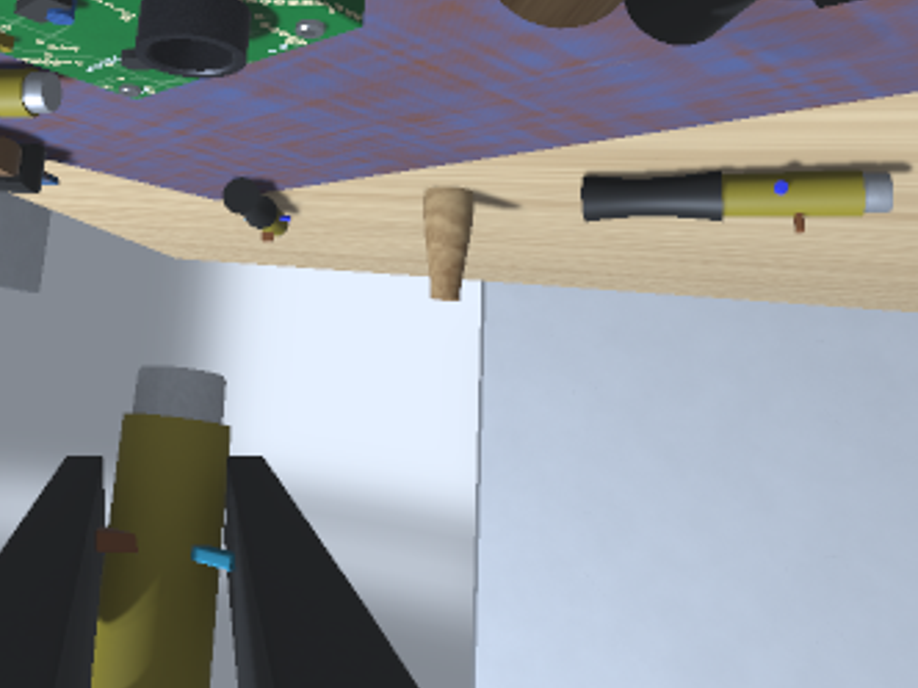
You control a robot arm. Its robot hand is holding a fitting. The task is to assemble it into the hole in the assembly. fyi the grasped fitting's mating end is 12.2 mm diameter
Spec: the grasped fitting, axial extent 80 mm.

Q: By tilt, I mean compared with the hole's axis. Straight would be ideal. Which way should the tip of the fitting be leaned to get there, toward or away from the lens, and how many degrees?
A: Toward the lens, 9.5°

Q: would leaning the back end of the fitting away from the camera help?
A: yes

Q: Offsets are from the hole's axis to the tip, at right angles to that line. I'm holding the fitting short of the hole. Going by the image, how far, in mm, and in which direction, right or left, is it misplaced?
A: 3.7 mm, right
